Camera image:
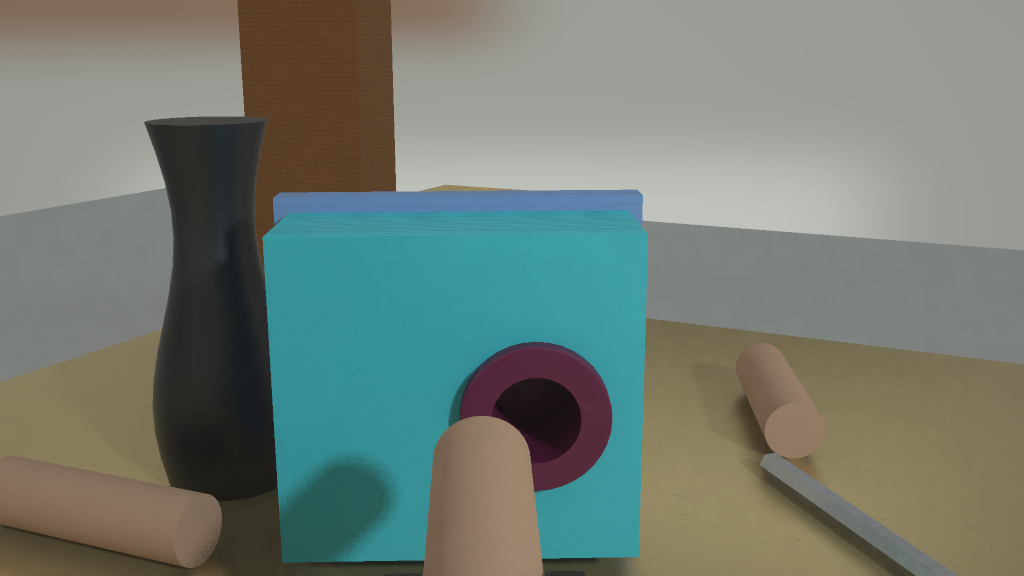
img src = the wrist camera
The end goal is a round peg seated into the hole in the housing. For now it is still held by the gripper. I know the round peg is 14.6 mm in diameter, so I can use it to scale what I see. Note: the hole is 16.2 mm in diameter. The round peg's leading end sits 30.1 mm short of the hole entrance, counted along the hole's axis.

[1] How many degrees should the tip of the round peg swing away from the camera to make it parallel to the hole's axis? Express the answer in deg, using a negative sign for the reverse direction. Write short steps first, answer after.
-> If it were straight, the round peg would be seen about 23° from end-on
It's seen about 27° from end-on
Its rear end leans 27 - 23 = 4° further from the camera, so its tip points nearer to the camera
=> 4

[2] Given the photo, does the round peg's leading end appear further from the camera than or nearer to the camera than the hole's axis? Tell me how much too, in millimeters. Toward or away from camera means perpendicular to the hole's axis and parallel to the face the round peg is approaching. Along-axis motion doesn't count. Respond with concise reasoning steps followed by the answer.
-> Tip at (481, 460), hole at (536, 421)
Gap along the axis ≈ 30.1 mm
Pushed straight in, it lands at (481, 393)
Its miss has a component of 31.8 px nearer to the camera
Scale that way ≈ 5.3 px/mm
Offset = 31.8 / 5.3 = 6.0 mm
=> Nearer, 6.0 mm
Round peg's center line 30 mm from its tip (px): (483, 572)
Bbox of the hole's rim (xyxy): [491, 378, 581, 462]
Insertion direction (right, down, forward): [-0.02, -0.24, 0.97]
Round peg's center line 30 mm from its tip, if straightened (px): (482, 558)
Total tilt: 4°
